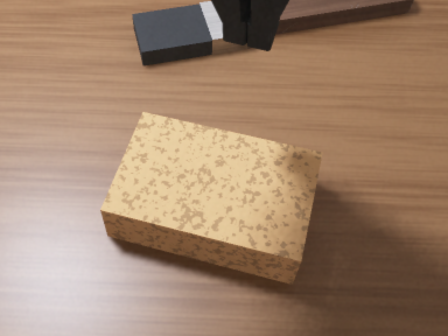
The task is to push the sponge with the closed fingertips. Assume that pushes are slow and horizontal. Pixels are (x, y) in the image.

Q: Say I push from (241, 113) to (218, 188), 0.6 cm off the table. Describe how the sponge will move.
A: It slides along with almost no turn.
